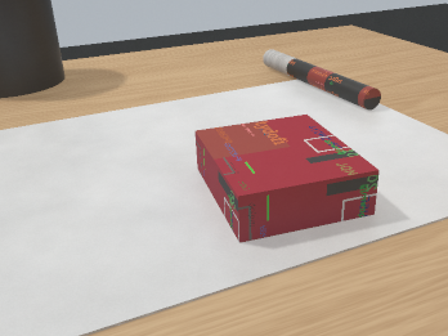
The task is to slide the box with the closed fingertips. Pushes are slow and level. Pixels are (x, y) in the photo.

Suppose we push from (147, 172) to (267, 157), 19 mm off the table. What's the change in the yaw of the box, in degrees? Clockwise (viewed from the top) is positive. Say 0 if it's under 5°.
0
